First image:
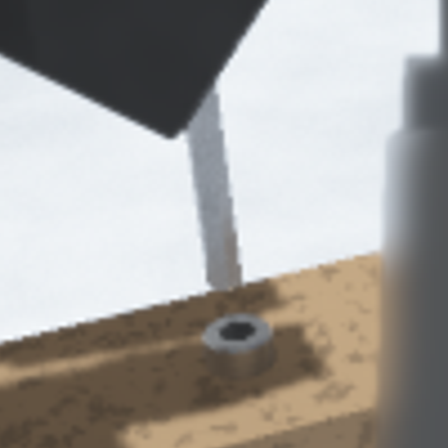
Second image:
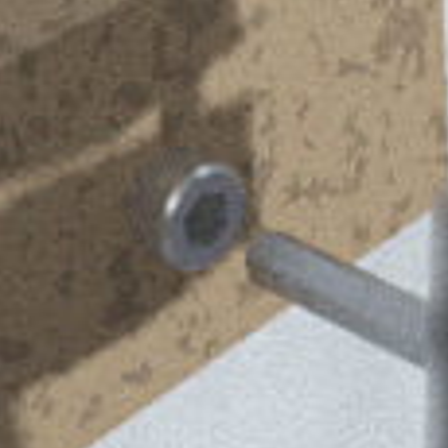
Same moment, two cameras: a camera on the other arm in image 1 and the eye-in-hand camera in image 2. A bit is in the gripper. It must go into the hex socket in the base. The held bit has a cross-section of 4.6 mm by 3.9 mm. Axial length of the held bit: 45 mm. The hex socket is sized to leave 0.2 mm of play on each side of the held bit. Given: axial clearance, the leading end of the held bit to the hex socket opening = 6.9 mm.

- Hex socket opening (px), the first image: [237, 331]
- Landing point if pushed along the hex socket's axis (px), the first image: [231, 332]
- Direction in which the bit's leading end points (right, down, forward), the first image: [0.05, 0.86, 0.51]
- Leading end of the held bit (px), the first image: [225, 284]
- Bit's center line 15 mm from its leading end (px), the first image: [209, 174]
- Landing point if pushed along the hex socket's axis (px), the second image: [199, 224]

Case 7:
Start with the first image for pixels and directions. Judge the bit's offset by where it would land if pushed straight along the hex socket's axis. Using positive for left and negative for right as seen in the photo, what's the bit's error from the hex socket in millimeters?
+1 mm

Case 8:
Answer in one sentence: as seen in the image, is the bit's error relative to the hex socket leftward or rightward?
Its error is leftward.
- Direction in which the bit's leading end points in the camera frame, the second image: [-0.78, -0.36, 0.51]
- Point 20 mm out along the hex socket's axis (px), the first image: [220, 186]
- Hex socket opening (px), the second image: [206, 220]
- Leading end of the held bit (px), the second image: [263, 254]

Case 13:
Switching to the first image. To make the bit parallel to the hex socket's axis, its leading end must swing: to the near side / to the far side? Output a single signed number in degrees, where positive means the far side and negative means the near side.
0
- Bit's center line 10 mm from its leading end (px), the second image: [362, 303]
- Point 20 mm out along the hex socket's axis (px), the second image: [406, 313]

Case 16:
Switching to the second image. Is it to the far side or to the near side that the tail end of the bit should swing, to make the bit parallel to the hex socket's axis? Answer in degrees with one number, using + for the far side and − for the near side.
1
